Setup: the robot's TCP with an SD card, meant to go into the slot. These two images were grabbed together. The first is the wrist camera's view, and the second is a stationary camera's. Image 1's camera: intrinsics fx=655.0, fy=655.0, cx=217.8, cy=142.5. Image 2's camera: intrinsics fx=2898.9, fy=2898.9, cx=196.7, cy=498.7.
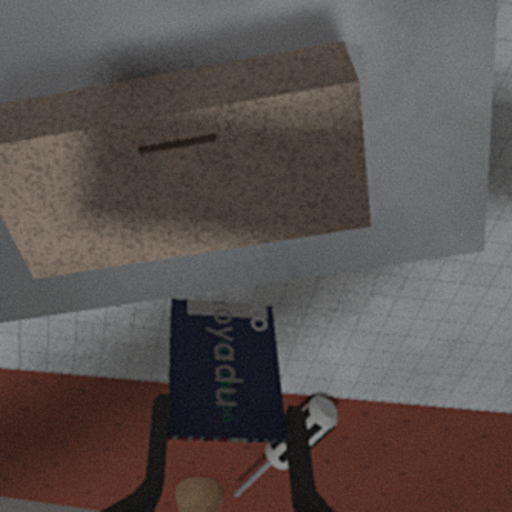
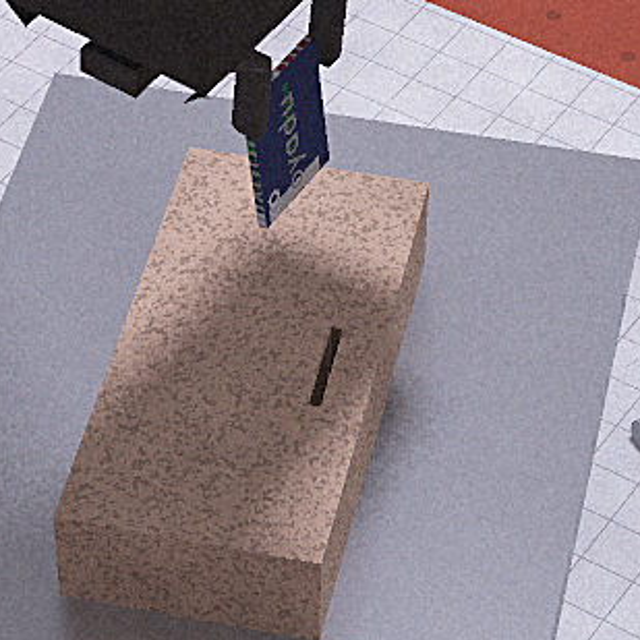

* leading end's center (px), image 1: (221, 303)
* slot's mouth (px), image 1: (177, 144)
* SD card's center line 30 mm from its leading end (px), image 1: (227, 429)
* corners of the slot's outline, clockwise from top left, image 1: (137, 147), (215, 134), (217, 141), (139, 154)
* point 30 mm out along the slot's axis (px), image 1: (173, 208)
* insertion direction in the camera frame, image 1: [-0.02, -0.58, 0.82]
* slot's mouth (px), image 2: (326, 365)
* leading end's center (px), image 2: (294, 193)
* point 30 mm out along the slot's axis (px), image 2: (328, 268)
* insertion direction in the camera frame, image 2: [0.02, 0.66, 0.75]
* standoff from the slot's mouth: 61.0 mm
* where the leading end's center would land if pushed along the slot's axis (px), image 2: (292, 398)
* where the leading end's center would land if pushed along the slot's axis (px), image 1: (217, 151)
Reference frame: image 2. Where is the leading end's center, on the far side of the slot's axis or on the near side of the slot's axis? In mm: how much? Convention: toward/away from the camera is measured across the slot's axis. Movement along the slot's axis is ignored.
near side, 10.2 mm
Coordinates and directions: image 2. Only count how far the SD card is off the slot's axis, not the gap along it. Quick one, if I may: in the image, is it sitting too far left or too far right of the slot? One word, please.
left
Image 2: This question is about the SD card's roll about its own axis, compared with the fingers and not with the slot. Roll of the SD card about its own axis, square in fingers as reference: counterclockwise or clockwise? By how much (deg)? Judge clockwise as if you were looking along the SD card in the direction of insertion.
0 degrees
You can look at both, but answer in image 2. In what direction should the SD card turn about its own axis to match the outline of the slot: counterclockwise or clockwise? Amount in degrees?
counterclockwise, 20 degrees
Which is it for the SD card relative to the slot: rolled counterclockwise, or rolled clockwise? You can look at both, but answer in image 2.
clockwise
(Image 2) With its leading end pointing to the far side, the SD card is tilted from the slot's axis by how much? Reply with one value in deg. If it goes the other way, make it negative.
-2
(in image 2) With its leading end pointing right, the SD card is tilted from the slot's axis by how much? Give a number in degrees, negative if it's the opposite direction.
6
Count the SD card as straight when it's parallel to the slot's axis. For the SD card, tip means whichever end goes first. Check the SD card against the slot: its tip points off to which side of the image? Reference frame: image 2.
Right
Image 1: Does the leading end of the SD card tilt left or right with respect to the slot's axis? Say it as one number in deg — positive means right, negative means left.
-1
